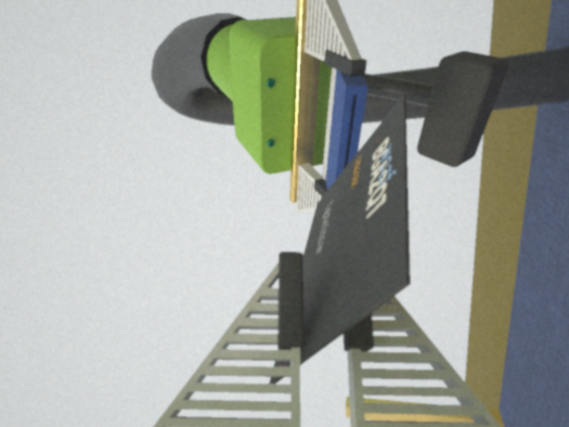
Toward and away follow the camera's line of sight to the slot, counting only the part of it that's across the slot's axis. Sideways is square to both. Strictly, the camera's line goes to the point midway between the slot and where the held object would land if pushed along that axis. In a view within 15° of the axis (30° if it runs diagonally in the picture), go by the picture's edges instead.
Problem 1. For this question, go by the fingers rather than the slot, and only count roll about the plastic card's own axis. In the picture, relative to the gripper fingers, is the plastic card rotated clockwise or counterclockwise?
It's rotated clockwise.
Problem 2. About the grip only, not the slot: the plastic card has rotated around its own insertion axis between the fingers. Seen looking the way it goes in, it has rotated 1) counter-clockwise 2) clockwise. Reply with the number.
2
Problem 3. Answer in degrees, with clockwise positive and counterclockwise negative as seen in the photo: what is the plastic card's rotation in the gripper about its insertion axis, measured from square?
+27°
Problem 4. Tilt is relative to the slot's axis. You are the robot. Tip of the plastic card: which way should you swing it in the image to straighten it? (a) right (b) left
b
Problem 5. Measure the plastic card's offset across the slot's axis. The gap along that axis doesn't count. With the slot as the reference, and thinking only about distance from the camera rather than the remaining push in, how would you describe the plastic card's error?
Closer to the camera than the target
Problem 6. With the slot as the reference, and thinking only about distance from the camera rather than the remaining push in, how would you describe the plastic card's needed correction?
Further from the camera
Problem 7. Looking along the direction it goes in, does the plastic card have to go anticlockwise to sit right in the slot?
Yes
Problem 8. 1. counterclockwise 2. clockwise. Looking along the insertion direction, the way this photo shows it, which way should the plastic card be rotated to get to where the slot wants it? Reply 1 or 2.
1
